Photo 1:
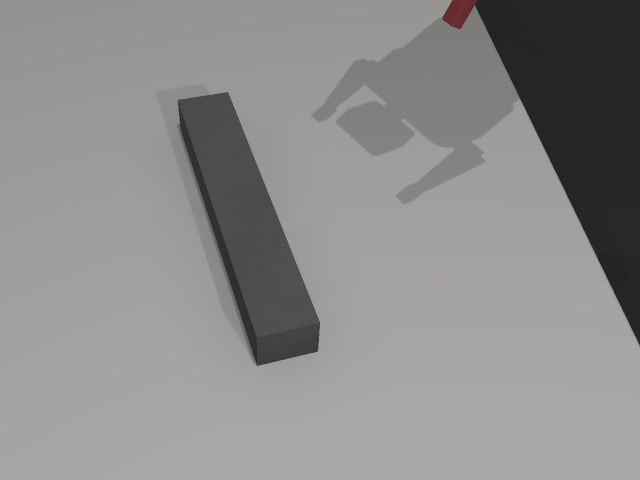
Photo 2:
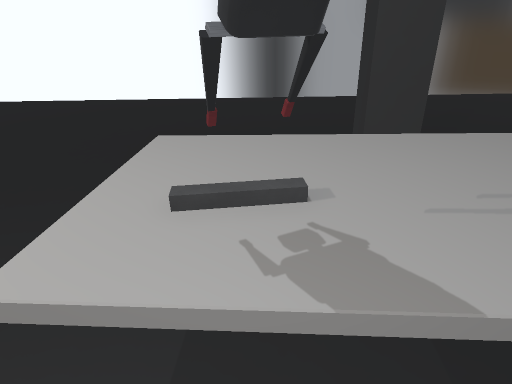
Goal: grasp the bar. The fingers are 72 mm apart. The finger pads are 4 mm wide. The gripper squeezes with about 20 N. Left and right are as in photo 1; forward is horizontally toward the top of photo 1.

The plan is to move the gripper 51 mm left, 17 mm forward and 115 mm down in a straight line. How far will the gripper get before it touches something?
All the way
